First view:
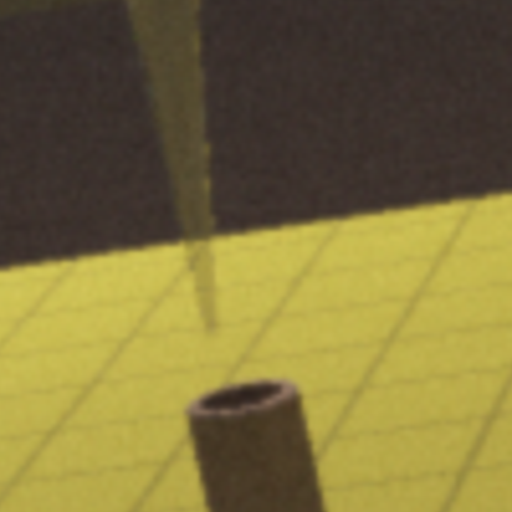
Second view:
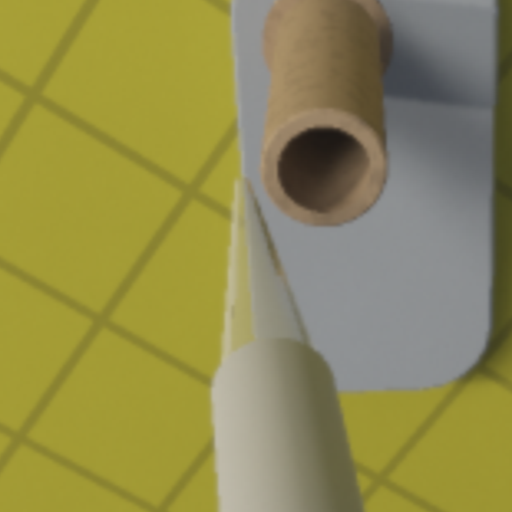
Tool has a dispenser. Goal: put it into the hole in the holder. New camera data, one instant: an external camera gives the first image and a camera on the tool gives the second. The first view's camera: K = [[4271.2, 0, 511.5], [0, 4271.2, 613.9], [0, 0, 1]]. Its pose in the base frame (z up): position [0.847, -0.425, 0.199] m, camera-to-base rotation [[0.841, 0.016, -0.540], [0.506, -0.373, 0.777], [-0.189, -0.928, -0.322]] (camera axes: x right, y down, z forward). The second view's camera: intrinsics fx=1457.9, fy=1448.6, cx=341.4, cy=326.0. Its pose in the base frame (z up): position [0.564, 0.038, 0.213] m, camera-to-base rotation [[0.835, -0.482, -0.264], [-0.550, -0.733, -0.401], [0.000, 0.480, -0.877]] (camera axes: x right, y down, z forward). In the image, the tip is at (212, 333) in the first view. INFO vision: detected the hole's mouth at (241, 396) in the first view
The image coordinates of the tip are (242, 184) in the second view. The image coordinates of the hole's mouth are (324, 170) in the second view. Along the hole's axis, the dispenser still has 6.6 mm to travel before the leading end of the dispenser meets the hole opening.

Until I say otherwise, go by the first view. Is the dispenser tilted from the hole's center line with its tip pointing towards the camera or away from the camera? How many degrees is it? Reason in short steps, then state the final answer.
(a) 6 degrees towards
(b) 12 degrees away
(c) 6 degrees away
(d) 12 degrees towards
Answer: If it were straight, the dispenser would be seen about 76° from end-on
It's seen about 70° from end-on
Its rear end leans 76 - 70 = 6° towards the camera, so its tip points away from the camera
=> c

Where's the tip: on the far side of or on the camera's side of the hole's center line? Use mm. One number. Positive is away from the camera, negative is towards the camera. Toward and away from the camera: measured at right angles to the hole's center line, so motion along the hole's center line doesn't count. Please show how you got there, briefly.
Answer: The first view: tip at (212, 333), hole at (241, 396)
The second view: tip at (242, 184), hole at (324, 170)
Let g be the gap along the axis, d the offset away from the first view's camera, and s the offset to the right in the first view
s ≈ -1.9 mm
In the first view it looks 8.6 mm out along the axis: 0.97 g + 0.26 d = 8.6
In the second view it looks -8.9 mm across the axis (right is positive): -0.96 d + 0.29 s = -8.9
Solving: g = 6.5 mm, d = 8.7 mm
=> 8.7

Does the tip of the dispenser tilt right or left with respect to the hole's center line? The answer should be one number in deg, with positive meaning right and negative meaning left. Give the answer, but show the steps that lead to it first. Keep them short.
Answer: Tip at (212, 333)
30 mm back along its center line: (178, 108)
If it were straight, that would be at (161, 105)
The difference has a component of 16.0 px right
At about 8.03 px/mm, that's 16.0 / 8.03 = 2.0 mm
Its rear end leans asin(2.0 / 30) = 4° that way, so its tip points left
=> -4
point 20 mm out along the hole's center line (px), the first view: (207, 244)
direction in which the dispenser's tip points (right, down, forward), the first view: [0.11, 0.91, 0.41]
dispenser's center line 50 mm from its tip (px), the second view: (276, 410)
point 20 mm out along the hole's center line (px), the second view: (322, 245)
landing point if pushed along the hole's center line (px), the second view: (246, 161)
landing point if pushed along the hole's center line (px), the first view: (223, 382)

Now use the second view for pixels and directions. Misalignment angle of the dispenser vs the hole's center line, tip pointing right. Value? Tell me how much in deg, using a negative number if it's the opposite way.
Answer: -6

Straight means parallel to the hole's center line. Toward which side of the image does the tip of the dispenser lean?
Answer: Left

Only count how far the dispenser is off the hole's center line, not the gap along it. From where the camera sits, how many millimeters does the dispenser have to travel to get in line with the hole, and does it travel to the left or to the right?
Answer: 8.9 mm, to the right

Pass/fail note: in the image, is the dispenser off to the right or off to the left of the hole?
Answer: Off to the left
